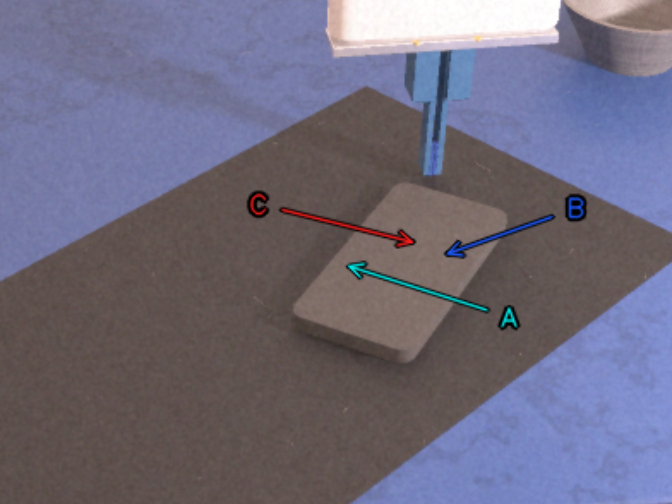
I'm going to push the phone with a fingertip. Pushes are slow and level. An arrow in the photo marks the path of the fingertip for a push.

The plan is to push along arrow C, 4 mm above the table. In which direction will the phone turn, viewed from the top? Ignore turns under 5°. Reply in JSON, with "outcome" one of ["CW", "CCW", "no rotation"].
{"outcome": "CW"}

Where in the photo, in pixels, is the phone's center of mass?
[403, 267]

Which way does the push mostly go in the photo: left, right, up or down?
right

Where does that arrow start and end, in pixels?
From [281, 209] to [412, 241]
